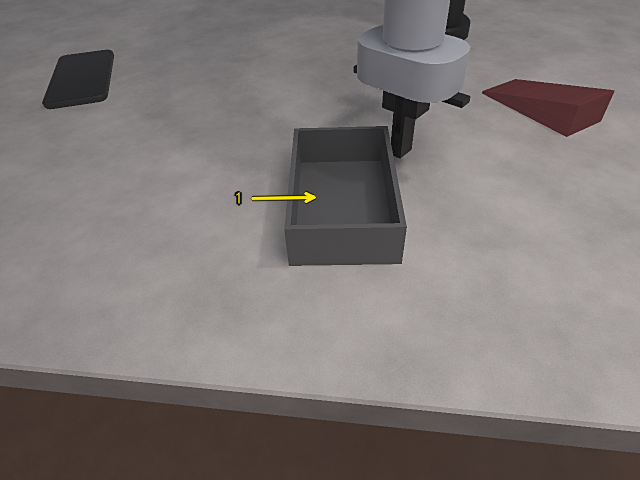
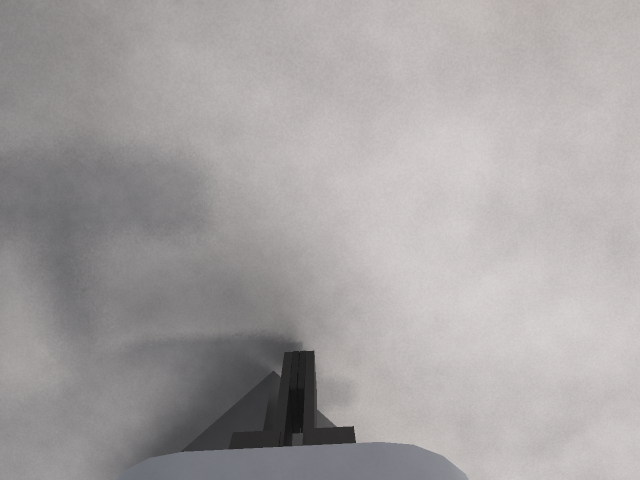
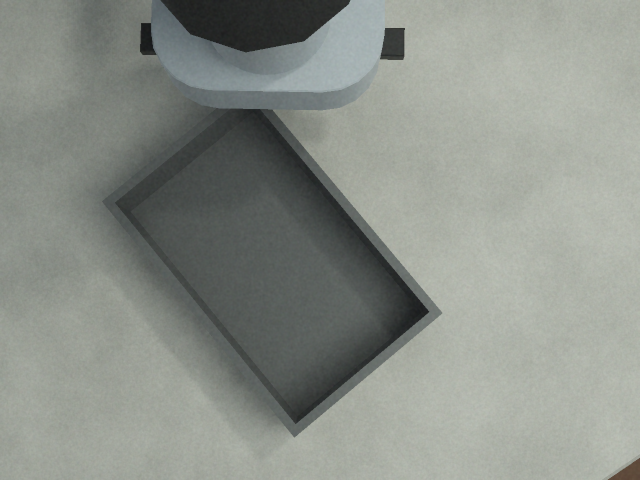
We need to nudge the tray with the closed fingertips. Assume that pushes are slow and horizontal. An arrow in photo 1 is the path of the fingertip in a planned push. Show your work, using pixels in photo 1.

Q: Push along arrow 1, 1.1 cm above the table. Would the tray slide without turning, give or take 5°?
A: Center of mass: (342, 194)
Path: (252, 198) to (313, 197)
The line of the push goes through the center of mass.
That leaves almost no lever to turn it.
Answer: Yes
